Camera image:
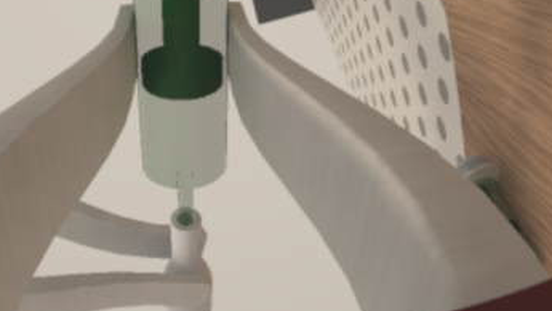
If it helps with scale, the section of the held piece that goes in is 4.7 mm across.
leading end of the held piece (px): x=185, y=221
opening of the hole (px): x=185, y=218
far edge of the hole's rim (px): x=185, y=211
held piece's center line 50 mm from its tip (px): x=182, y=70
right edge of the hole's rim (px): x=194, y=218
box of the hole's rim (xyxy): [176, 211, 194, 225]
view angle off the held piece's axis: 48°
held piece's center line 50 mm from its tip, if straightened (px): x=182, y=95
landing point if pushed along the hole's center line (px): x=185, y=223
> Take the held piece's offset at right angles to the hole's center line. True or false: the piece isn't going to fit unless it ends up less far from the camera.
False
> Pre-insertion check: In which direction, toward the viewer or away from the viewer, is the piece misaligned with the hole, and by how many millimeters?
Toward the viewer, 2 mm
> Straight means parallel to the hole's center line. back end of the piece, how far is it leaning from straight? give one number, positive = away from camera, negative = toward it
+12°
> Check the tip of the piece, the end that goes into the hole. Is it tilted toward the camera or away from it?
Toward the camera
